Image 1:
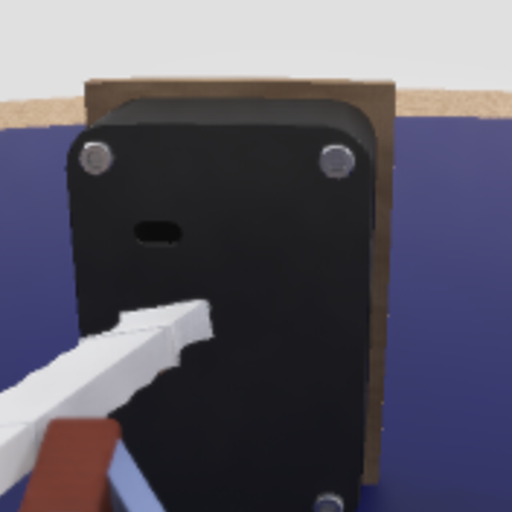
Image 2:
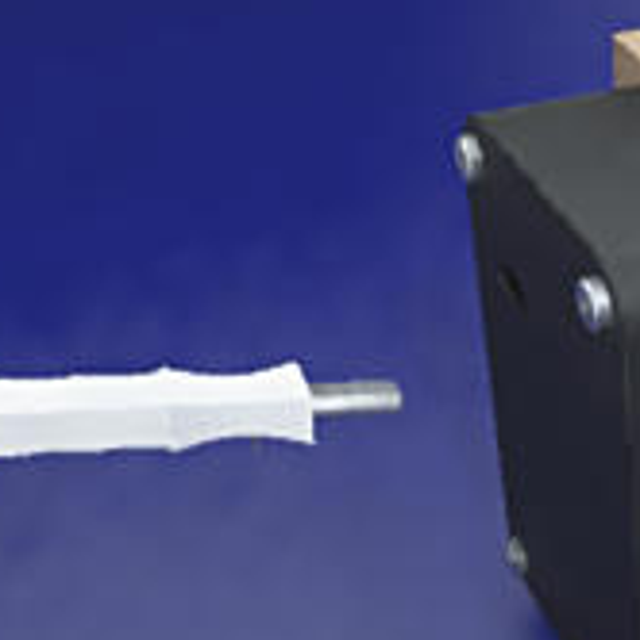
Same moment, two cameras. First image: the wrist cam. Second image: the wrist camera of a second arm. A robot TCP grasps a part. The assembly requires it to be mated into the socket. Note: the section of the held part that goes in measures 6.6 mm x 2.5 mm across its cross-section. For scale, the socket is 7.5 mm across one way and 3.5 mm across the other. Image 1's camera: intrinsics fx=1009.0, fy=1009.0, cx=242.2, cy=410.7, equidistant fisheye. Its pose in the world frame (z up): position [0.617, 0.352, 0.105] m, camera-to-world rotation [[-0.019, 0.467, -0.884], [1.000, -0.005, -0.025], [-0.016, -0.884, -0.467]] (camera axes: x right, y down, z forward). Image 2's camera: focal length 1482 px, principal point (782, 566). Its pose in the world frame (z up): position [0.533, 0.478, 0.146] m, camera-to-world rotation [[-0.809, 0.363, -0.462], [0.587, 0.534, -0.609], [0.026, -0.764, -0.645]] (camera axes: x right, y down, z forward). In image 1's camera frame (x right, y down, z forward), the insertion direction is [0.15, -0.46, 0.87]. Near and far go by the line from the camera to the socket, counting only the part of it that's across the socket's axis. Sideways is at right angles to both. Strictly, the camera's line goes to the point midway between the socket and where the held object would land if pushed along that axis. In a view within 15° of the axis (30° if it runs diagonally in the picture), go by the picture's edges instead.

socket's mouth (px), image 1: (157, 233)
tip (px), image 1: (189, 309)
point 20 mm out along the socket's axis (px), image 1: (125, 277)
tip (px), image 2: (396, 397)
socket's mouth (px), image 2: (512, 286)
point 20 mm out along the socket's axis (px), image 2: (345, 325)
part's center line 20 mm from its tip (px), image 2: (206, 407)
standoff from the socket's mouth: 17.5 mm
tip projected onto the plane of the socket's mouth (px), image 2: (542, 360)
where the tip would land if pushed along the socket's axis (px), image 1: (211, 267)

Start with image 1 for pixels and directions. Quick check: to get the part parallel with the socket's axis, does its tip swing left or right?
left

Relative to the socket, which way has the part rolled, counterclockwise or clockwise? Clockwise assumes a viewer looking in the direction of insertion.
counterclockwise

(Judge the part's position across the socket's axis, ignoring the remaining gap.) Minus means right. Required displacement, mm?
10.1 mm

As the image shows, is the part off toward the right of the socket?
Yes

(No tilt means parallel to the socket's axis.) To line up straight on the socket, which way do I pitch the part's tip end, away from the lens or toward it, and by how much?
Toward the lens, 4°

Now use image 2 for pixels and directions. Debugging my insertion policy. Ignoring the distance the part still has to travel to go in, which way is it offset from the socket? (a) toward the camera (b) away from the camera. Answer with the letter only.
a

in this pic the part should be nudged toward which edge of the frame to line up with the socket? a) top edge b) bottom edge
a

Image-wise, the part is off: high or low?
Low
